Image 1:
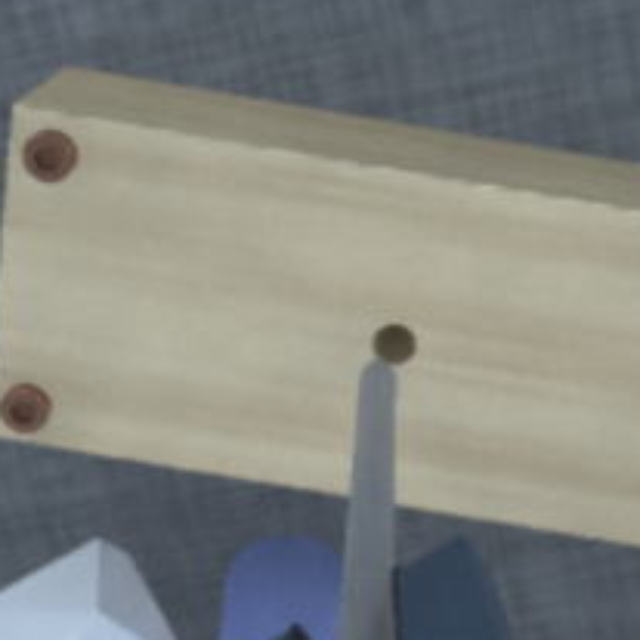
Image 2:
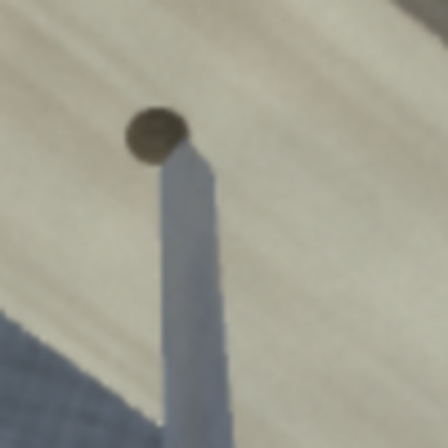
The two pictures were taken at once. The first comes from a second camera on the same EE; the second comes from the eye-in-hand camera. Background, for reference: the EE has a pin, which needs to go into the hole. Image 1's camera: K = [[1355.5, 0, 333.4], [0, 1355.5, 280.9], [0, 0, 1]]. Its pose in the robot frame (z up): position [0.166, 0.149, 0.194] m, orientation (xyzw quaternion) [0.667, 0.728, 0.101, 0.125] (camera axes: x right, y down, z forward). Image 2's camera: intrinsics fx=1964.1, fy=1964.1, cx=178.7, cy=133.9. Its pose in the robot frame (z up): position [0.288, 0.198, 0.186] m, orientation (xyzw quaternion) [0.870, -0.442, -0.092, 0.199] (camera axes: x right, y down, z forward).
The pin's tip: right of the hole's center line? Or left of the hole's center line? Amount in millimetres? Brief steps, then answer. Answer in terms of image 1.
Tip at (379, 358), hole at (394, 344)
Gap along the axis ≈ 1.4 mm
Pushed straight in, it lands at (379, 354)
Its miss has a component of 14.6 px left
Scale that way ≈ 7.68 px/mm
Offset = 14.6 / 7.68 = 1.9 mm
So: 1.9 mm left

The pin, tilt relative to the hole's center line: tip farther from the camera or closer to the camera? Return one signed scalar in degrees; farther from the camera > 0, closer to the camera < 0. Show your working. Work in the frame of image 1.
If it were straight, the pin would be seen about 22° from end-on
It's seen about 22° from end-on
Its tail end leans 22 - 22 = 0°
So: 0

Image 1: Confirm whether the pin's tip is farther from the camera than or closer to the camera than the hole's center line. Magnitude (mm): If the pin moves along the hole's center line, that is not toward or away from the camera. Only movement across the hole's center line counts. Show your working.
Image 1: tip at (379, 358), hole at (394, 344)
Image 2: tip at (184, 142), hole at (157, 136)
Let g be the gap along the axis, d the offset away from image 1's camera, and s the offset to the right in image 1
s ≈ -1.9 mm
In image 1 it looks 1.8 mm out along the axis: 0.36 g + 0.93 d + 0.01 s = 1.8
In image 2 it looks 0.5 mm out along the axis: 0.43 g - 0.76 d - 0.49 s = 0.5
Solving: g = 1.5 mm, d = 1.4 mm
So: 1.4 mm farther

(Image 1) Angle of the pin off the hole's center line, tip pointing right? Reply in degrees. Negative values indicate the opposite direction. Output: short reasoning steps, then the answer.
Tip at (379, 358)
50 mm back along its center line: (369, 552)
If it were straight, that would be at (370, 552)
The difference has a component of 0.9 px left
At about 10.58 px/mm, that's 0.9 / 10.58 = 0.1 mm
Its tail end leans asin(0.1 / 50) = 0° that way
So: 0
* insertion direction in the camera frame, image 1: [0.05, -0.31, 0.95]
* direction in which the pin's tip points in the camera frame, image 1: [0.05, -0.31, 0.95]
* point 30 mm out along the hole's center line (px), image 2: (160, 309)
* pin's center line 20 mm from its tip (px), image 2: (190, 252)
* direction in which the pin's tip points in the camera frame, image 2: [-0.02, -0.43, 0.90]
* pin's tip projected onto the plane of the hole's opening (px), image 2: (184, 135)

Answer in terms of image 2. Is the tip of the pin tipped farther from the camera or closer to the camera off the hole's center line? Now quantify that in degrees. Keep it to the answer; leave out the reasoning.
0°
